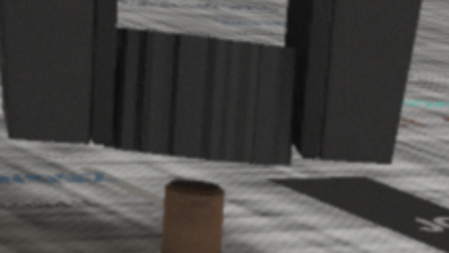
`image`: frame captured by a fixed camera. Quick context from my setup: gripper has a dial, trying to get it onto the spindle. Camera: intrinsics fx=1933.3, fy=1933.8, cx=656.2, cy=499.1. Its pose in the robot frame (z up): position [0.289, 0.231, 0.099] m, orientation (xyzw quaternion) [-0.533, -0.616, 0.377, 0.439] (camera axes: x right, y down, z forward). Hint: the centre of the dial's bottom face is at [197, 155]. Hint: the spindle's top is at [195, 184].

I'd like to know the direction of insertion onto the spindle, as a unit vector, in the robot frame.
[0.00, 0.00, -1.00]

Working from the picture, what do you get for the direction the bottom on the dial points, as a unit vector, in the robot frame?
[0.15, 0.04, -0.99]

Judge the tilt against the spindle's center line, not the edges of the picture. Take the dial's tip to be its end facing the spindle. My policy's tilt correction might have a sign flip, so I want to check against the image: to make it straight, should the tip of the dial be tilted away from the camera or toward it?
The tip should be tilted away from the camera.

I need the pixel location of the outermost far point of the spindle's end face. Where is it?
[195, 179]

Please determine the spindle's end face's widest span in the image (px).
51

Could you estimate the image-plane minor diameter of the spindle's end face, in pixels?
10

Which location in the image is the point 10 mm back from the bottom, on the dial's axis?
[203, 71]

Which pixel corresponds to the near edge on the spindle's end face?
[195, 189]

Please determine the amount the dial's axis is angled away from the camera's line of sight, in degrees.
88

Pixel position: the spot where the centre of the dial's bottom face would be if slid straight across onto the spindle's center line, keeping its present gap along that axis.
[197, 155]

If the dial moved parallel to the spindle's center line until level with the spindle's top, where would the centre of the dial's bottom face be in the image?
[196, 184]

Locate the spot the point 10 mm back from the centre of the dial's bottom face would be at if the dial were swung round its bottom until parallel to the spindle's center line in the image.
[203, 72]
